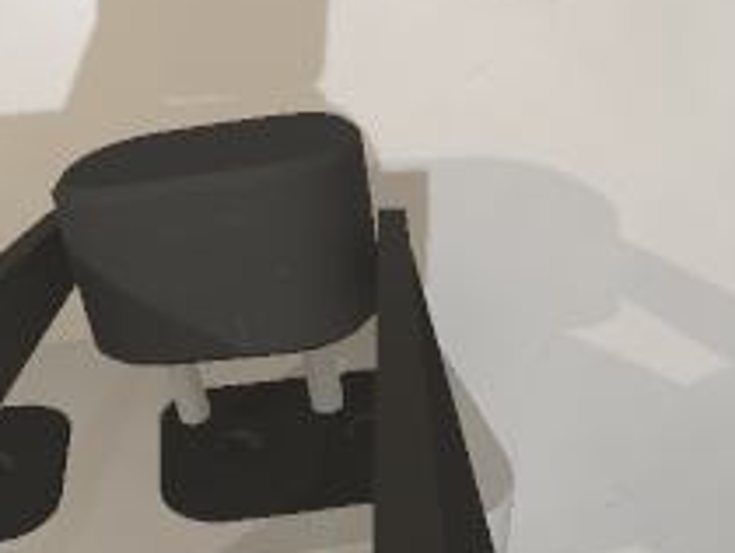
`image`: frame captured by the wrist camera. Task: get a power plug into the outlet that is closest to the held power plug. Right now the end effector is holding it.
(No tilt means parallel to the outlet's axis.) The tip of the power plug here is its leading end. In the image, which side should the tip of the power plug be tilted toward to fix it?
Left
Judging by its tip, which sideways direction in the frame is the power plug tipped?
Right
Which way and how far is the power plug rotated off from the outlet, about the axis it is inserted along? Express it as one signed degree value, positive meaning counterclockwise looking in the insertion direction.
-13°
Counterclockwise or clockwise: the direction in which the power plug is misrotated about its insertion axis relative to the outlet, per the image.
clockwise
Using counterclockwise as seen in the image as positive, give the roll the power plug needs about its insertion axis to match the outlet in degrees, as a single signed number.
13
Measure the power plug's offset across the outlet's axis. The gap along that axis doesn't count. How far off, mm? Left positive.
5.8 mm
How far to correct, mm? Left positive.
-5.8 mm
